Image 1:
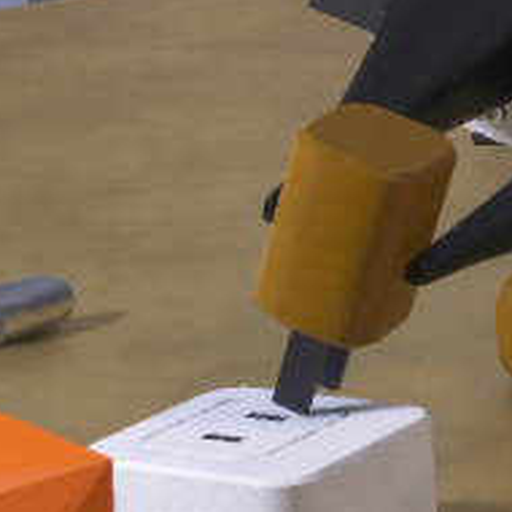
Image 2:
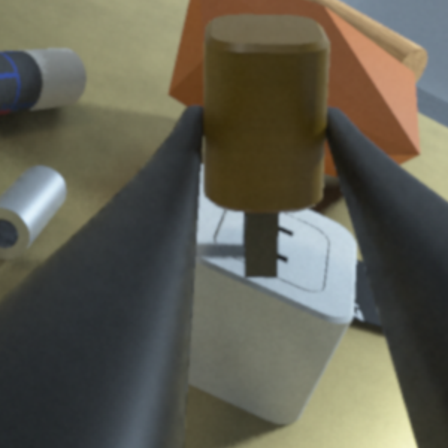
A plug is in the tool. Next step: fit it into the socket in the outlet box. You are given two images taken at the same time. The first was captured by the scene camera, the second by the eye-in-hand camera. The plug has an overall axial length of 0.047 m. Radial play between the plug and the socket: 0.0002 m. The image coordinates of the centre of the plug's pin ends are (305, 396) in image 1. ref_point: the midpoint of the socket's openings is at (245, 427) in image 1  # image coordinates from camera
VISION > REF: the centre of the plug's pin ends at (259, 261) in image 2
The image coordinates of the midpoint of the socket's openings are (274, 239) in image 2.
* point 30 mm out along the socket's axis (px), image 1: (231, 245)
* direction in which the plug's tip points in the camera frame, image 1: [-0.25, 0.85, 0.47]
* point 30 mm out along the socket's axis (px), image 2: (331, 118)
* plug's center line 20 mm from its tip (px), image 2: (261, 166)
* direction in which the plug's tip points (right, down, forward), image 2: [-0.01, 0.96, 0.29]
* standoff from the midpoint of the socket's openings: 1 mm
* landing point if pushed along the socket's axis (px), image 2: (256, 266)
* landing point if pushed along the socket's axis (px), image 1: (306, 405)
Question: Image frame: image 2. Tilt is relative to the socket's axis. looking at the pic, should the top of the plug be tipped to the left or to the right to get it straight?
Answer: right
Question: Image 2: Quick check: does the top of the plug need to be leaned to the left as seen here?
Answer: No.
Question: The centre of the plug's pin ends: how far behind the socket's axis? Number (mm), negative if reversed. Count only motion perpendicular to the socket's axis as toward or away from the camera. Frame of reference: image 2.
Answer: -15
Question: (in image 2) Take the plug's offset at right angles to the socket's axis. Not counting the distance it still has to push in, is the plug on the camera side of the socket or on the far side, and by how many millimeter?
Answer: On the camera side, 15 mm.
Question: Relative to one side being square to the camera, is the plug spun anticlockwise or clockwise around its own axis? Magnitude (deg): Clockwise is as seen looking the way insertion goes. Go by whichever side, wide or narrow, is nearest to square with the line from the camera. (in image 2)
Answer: 3° anticlockwise
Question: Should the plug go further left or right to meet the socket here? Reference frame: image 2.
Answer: right
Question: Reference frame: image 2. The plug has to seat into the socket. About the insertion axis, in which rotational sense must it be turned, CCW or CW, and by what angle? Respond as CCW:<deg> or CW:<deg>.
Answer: CW:10
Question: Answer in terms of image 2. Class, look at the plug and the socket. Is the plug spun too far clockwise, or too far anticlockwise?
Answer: anticlockwise
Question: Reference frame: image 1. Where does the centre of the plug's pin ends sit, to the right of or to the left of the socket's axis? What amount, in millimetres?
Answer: 10 mm right
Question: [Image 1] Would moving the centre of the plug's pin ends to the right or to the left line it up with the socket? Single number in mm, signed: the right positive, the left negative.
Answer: -10
